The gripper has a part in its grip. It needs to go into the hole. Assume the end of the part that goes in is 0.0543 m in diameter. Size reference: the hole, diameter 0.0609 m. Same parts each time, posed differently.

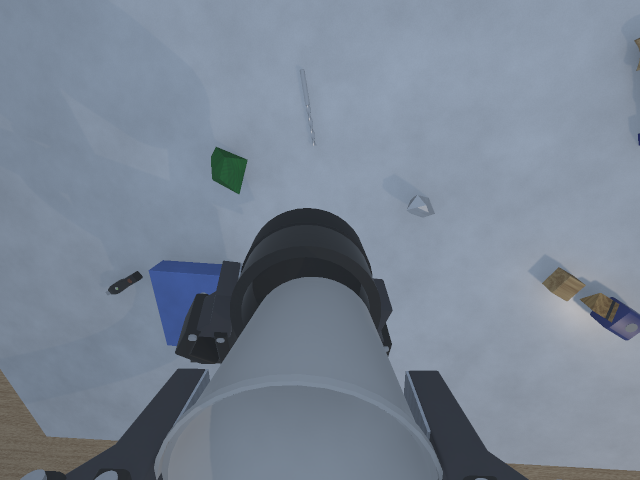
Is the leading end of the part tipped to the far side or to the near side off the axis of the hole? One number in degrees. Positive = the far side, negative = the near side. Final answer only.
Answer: +6
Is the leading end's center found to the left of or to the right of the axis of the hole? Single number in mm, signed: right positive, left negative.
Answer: +3.3
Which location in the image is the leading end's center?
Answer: (313, 332)

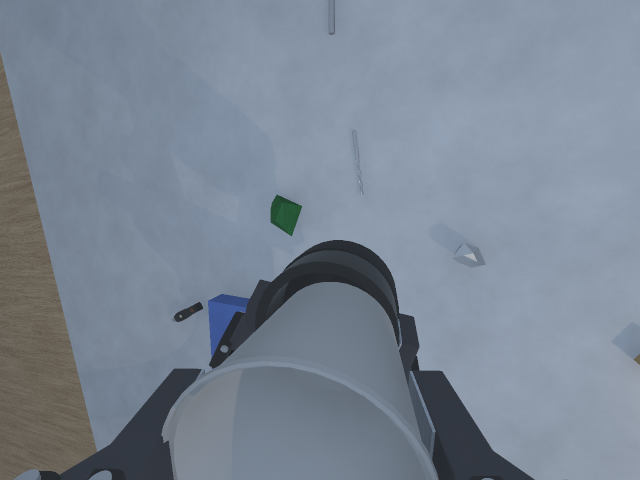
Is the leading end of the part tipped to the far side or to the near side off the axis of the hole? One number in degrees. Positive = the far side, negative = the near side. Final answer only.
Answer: -2
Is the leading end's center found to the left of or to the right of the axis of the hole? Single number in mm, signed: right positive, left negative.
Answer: +5.3
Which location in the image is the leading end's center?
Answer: (333, 338)

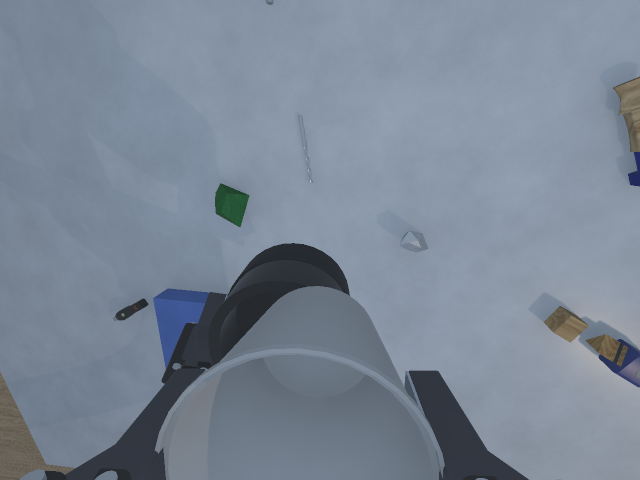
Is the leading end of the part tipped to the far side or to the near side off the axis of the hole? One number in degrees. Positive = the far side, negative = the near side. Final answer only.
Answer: +8
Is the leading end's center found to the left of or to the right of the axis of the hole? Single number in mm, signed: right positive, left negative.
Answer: +16.7
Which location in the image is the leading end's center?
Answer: (317, 343)

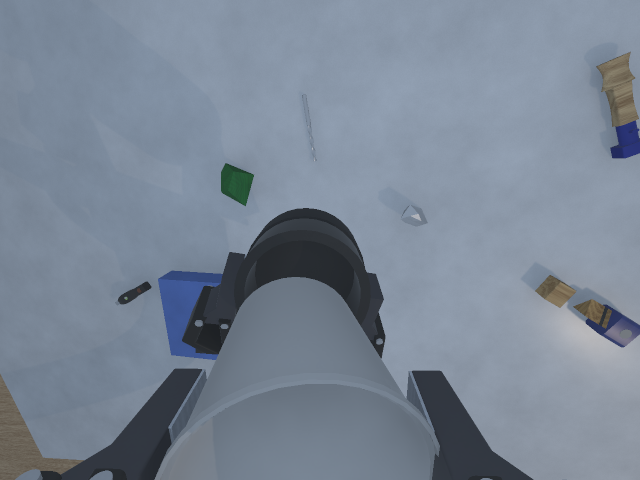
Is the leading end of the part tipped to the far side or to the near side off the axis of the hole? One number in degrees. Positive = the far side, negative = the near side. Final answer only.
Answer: +1
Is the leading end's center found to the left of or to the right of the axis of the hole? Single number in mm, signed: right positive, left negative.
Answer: -2.0
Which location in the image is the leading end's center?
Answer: (294, 332)

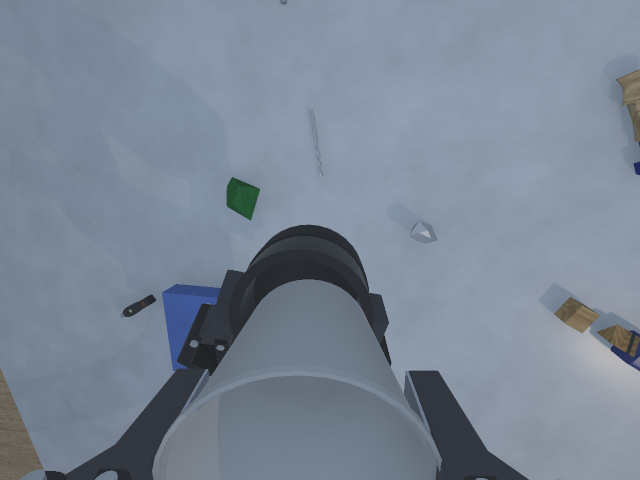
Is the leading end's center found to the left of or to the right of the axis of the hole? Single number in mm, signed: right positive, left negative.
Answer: +4.9
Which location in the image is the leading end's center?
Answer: (308, 335)

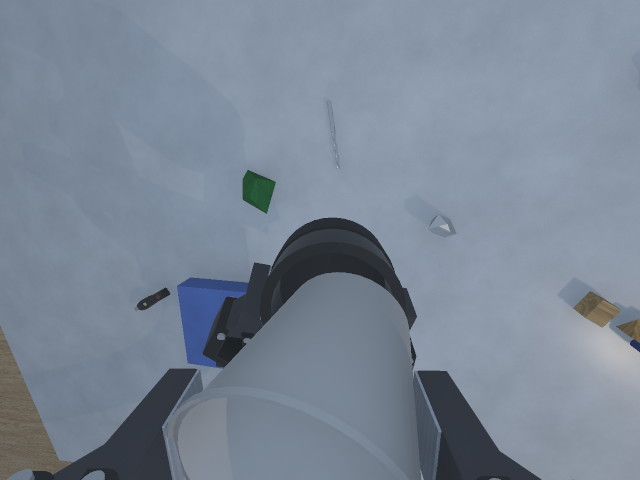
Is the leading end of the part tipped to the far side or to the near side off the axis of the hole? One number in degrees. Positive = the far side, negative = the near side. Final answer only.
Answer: -6
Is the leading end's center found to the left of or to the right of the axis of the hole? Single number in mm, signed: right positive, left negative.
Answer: +5.9
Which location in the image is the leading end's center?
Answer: (345, 327)

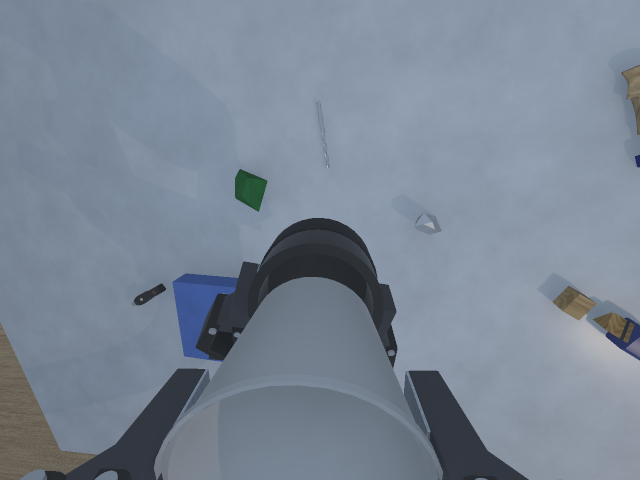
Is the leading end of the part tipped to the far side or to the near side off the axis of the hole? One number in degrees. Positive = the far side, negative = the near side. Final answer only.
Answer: 0
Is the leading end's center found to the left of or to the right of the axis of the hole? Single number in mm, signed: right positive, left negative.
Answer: 0.0
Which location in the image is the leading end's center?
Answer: (313, 332)

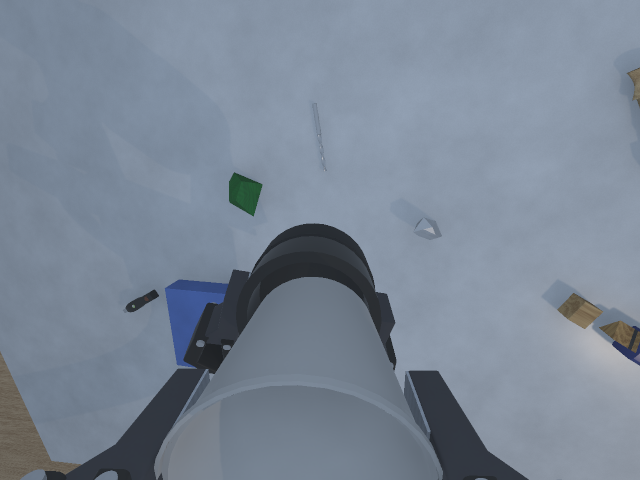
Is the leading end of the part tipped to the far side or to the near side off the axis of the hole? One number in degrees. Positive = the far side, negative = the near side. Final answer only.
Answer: -1
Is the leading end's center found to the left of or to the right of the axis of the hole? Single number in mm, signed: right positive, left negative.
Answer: +2.9
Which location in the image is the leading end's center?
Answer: (313, 332)
